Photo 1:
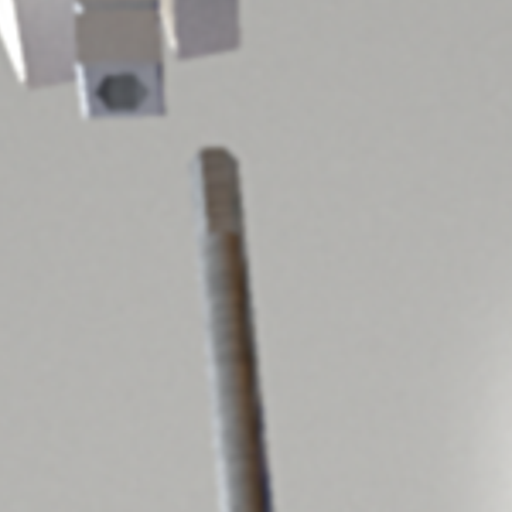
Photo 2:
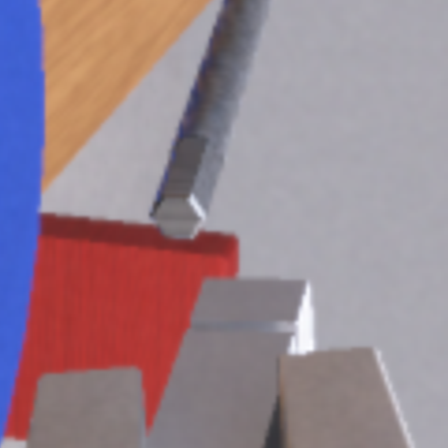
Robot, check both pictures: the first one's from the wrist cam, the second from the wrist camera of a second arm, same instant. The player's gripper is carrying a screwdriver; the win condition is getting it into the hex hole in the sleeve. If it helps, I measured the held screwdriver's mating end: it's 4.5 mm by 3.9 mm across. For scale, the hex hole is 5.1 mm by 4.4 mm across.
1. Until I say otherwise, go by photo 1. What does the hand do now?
Shift the screwdriver 8.0 mm left and 2.6 mm away from the camera. Then push it straight in.
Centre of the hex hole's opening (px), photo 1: (121, 92)
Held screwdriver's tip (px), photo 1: (213, 160)
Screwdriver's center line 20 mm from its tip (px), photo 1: (230, 340)
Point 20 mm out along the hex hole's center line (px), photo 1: (127, 264)
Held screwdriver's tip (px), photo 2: (177, 217)
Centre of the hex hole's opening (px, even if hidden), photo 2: (260, 317)
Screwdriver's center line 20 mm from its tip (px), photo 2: (213, 107)
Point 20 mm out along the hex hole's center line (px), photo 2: (298, 191)
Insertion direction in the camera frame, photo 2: [-0.14, 0.47, -0.87]
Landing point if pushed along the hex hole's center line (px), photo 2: (150, 286)
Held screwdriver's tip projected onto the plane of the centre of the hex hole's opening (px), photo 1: (208, 70)

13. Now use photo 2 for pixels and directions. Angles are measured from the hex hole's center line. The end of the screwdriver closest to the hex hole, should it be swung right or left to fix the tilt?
It should be swung left.
